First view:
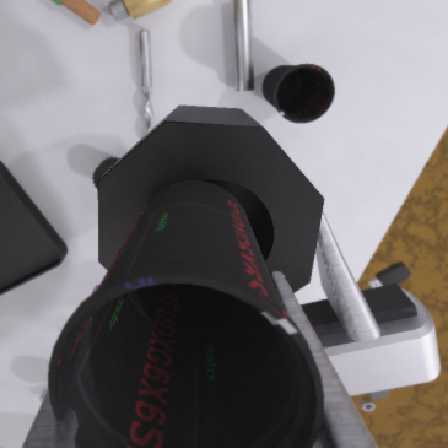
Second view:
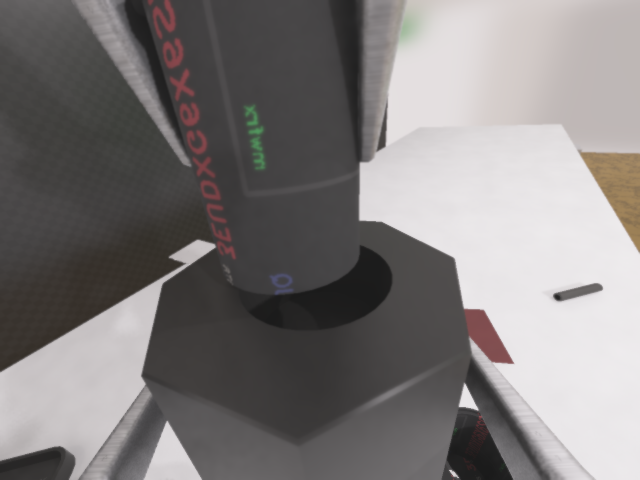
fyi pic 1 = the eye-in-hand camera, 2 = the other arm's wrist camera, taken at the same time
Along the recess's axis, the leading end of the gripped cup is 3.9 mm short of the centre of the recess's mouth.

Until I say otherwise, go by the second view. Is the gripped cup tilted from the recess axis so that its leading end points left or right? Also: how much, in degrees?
Left, 1 degree
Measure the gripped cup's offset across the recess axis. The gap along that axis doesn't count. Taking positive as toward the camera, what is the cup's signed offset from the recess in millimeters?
-4.7 mm
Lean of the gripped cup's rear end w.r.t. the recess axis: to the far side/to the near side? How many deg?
Far side, 2 degrees
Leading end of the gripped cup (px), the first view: (193, 234)
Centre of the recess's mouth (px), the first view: (214, 235)
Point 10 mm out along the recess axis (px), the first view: (215, 252)
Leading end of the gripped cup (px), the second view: (291, 253)
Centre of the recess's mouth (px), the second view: (314, 273)
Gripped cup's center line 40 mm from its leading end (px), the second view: (266, 73)
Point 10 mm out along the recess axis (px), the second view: (310, 237)
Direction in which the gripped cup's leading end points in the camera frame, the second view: [0.10, 0.91, 0.40]
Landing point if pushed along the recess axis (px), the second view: (293, 266)
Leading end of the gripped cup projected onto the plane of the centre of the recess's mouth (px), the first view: (193, 228)
